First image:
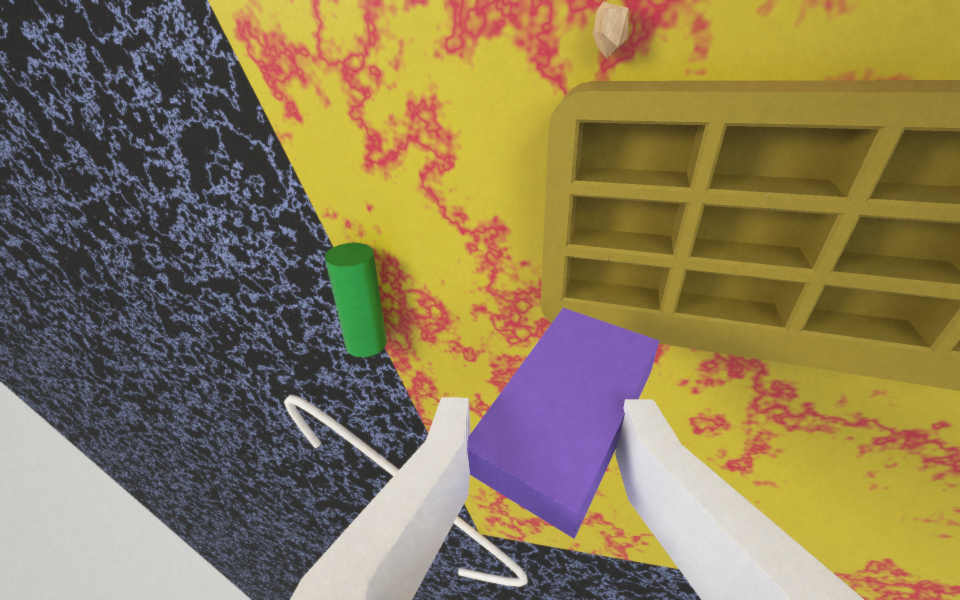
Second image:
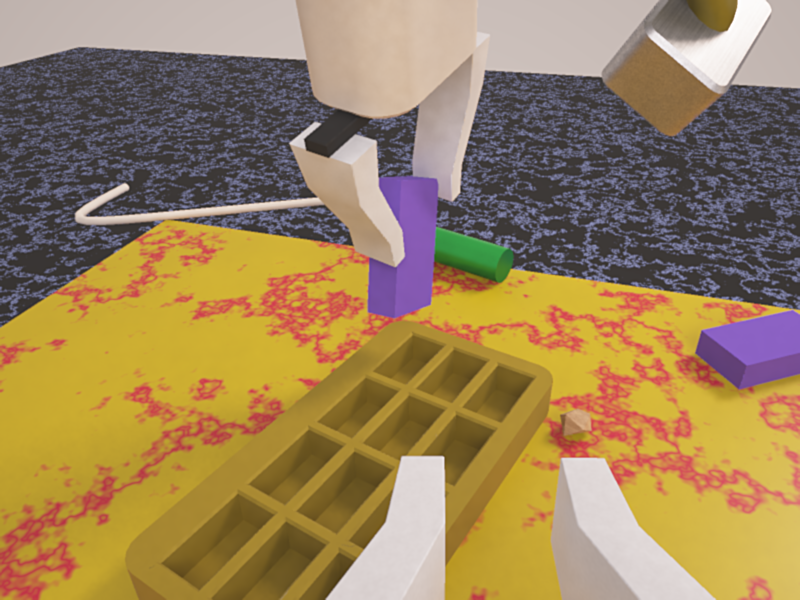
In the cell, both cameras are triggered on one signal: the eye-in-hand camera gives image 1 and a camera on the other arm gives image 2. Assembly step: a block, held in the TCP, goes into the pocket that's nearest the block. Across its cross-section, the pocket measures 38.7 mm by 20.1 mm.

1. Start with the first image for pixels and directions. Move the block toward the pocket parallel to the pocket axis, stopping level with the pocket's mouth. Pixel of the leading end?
(611, 295)

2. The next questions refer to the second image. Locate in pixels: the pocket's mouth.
(409, 356)

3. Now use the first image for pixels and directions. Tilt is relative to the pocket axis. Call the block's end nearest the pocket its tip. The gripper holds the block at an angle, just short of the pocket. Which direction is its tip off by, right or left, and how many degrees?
Right, 17 degrees

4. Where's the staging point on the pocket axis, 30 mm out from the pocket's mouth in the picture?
(608, 330)

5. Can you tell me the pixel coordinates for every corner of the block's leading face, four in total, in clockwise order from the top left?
(563, 307), (659, 340), (651, 371), (561, 337)

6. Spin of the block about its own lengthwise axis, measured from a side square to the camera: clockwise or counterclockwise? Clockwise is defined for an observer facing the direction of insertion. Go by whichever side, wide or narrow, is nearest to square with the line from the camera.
Counterclockwise

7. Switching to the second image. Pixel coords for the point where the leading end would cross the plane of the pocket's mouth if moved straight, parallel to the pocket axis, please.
(400, 353)

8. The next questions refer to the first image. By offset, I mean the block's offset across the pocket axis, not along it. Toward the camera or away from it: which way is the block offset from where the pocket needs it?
Away

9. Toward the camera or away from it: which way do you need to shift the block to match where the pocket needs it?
Toward

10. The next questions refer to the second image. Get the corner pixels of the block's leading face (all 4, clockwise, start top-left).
(367, 312), (405, 299), (431, 304), (394, 318)

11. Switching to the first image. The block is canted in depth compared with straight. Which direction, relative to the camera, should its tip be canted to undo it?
Away from the camera

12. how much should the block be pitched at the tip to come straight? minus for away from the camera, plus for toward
-6°

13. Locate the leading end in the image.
(606, 338)

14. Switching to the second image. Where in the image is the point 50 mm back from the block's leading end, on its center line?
(405, 209)

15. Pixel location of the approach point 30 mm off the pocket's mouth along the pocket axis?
(408, 308)

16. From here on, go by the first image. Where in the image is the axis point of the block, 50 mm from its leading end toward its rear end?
(542, 447)

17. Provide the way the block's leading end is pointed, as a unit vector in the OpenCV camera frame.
[0.55, -0.58, 0.59]

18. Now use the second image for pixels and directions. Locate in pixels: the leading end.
(400, 308)

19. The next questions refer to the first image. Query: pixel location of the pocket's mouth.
(613, 285)
